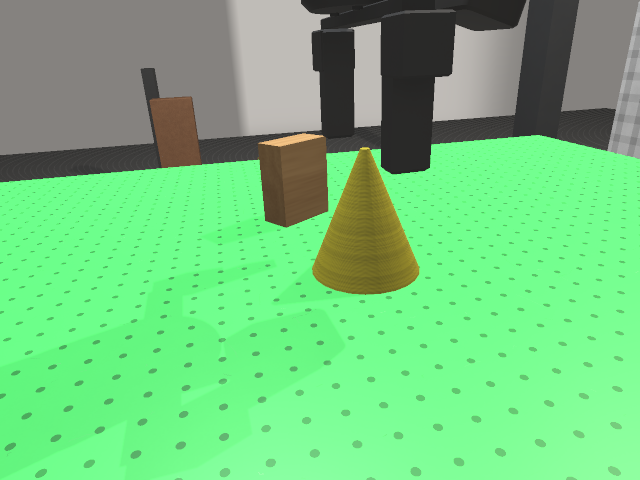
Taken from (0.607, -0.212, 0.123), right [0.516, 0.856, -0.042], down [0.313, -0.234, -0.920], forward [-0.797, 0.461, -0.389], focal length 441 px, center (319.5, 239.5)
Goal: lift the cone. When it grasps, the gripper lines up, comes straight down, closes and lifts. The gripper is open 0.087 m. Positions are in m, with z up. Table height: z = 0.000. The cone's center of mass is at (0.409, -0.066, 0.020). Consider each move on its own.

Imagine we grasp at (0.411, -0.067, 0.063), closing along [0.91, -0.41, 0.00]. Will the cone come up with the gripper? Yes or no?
Yes

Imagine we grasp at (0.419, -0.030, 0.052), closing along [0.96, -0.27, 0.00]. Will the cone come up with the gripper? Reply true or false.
false

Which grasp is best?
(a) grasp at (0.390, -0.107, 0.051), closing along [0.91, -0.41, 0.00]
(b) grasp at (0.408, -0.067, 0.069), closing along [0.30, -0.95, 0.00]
(b)
